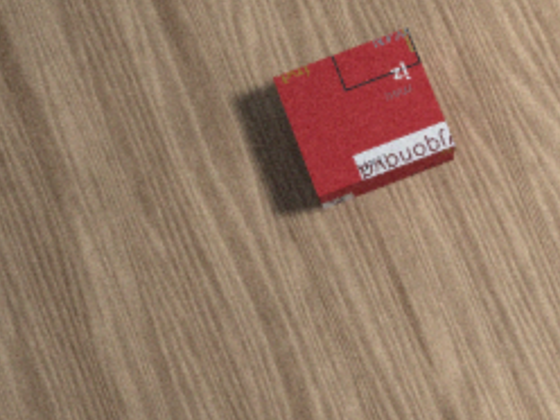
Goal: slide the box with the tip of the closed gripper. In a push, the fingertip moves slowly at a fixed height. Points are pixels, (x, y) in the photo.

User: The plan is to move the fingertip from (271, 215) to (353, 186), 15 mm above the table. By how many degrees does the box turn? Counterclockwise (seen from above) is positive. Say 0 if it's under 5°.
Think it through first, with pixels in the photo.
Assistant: In the photo, it goes mostly right.
The center of mass is at (365, 119).
The push's line passes below the center of mass.
Pushing right, below the center of mass, turns it counterclockwise.
Answer: 17
